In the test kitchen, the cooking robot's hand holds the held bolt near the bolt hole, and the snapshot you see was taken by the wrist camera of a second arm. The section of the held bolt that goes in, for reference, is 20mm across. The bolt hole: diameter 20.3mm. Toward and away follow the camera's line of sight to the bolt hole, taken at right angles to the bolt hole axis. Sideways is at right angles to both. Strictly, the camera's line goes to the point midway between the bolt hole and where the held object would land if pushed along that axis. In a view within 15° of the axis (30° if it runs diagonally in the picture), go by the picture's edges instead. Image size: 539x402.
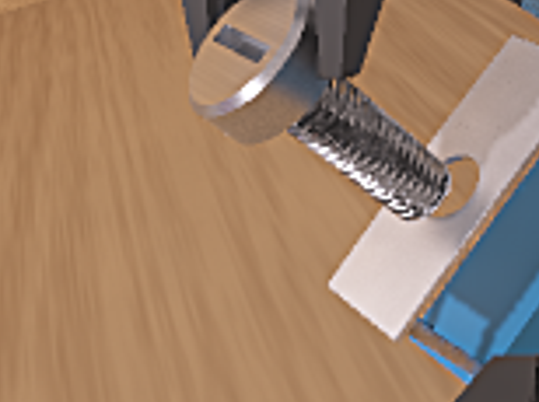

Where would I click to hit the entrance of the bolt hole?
[449, 185]
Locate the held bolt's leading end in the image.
[423, 192]
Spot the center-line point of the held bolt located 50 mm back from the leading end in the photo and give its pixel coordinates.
[306, 96]
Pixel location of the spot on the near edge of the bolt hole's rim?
[468, 200]
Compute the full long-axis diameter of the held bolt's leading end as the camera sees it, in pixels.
65 px
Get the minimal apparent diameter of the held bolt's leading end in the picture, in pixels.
42 px
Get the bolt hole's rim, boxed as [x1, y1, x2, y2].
[421, 154, 479, 216]
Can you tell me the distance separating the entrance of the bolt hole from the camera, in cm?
29.0 cm
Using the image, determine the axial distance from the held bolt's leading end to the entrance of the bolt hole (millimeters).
8 mm
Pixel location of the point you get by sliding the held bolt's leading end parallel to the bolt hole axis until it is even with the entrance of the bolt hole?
[441, 206]
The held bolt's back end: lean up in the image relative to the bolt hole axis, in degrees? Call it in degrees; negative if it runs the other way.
0.0
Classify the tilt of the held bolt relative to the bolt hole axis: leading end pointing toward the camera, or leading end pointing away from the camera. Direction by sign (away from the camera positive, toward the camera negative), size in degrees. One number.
0.1
